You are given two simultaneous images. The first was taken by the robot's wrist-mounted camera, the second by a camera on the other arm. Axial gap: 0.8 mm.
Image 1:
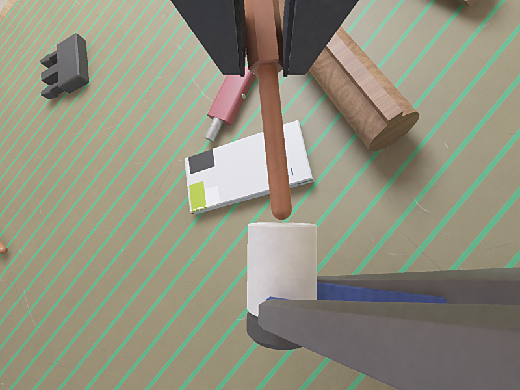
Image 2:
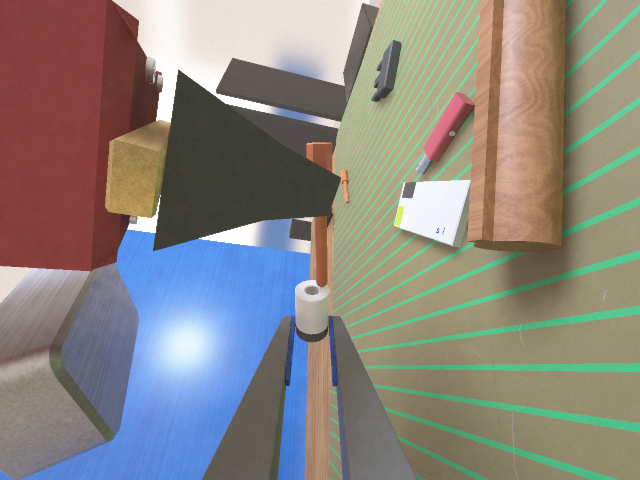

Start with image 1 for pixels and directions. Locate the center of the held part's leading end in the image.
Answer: (282, 219)
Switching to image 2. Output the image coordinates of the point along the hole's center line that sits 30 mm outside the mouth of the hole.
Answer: (313, 230)
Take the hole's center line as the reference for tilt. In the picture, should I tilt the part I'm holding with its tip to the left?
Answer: Yes
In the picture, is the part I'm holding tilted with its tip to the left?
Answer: No
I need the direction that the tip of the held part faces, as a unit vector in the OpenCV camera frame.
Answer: [0.02, 0.93, 0.37]
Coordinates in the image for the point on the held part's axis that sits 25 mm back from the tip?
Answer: (321, 235)
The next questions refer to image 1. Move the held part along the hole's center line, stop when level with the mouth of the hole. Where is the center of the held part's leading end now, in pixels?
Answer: (282, 223)
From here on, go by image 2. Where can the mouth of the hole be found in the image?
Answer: (312, 289)
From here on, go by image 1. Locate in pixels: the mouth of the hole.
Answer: (281, 223)
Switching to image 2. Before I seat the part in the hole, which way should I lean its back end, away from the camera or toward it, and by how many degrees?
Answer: Toward the camera, by 5.6 degrees.
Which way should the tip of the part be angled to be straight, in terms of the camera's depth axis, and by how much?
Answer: Away from the camera, 5.6°
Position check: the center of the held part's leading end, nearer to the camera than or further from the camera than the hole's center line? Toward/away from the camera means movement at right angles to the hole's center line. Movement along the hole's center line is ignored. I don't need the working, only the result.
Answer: Further
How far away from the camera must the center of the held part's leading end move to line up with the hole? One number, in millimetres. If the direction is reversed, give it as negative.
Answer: -2
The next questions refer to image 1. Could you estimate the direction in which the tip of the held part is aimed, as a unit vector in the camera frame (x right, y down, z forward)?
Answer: [0.10, 0.99, -0.06]
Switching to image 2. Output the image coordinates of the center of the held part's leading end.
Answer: (321, 286)
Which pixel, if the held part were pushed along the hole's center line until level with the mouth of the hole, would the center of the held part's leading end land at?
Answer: (321, 287)
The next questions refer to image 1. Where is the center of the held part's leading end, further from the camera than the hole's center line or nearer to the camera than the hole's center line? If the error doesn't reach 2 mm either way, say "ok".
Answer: Further
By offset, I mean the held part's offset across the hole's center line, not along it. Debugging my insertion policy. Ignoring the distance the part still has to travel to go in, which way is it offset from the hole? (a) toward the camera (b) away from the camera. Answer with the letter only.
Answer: b
